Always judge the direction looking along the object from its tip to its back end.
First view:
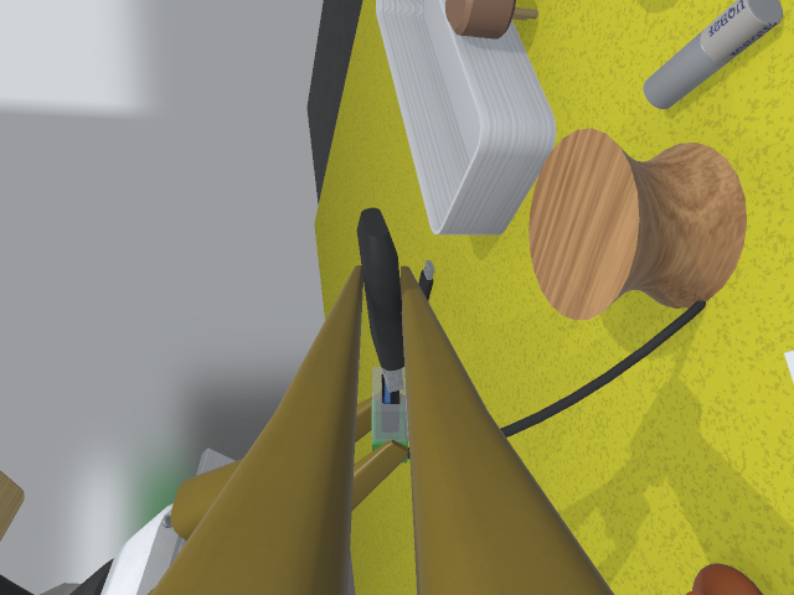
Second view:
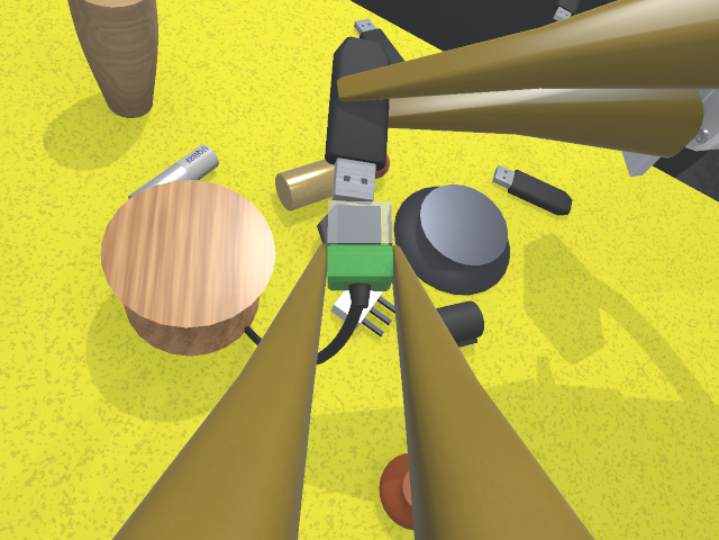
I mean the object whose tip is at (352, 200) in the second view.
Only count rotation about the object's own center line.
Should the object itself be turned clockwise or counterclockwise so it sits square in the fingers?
Counterclockwise

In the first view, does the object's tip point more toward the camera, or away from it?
Away
